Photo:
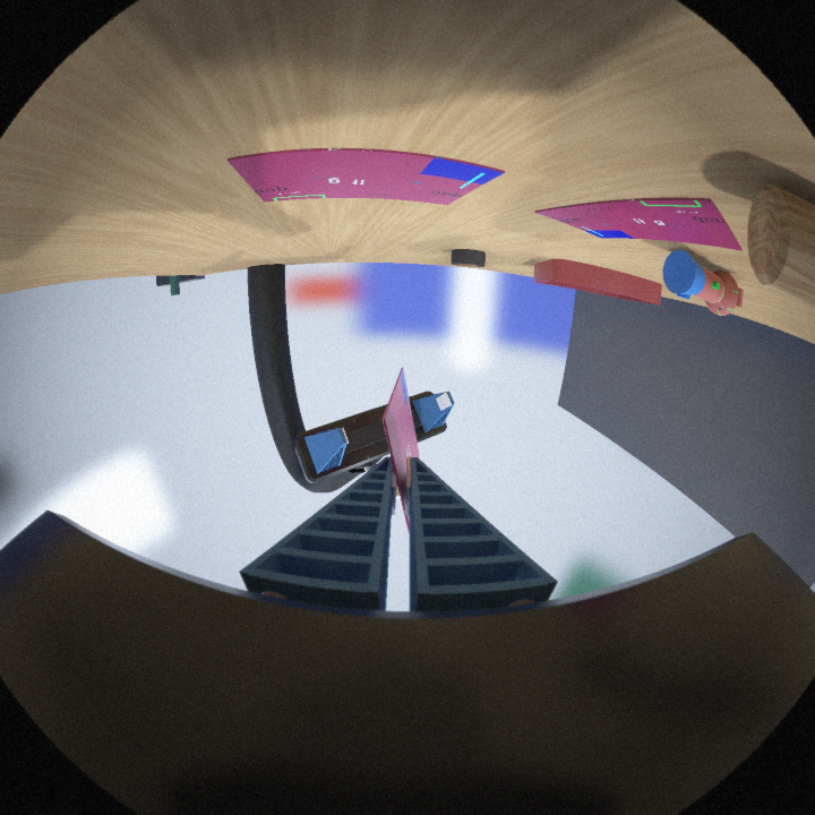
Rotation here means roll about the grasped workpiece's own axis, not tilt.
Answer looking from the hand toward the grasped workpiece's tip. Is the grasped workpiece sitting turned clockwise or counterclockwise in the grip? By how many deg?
12.4° counterclockwise
